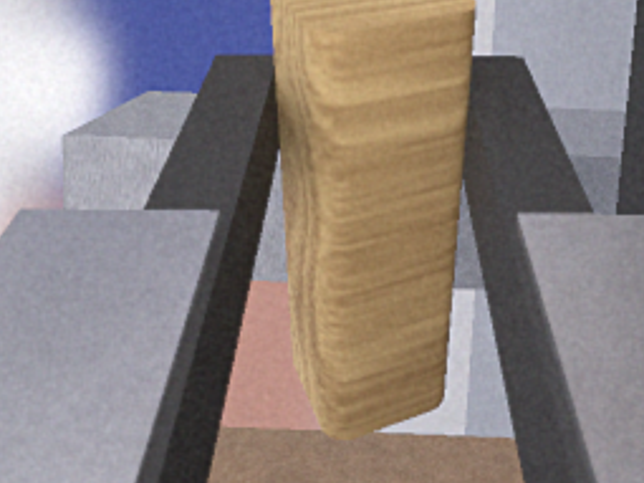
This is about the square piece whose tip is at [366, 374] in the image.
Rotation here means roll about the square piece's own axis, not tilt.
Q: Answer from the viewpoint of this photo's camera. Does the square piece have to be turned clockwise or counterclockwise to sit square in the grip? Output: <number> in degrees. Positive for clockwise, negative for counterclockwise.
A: 23.1

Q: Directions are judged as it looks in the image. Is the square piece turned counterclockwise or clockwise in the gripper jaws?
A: Counterclockwise
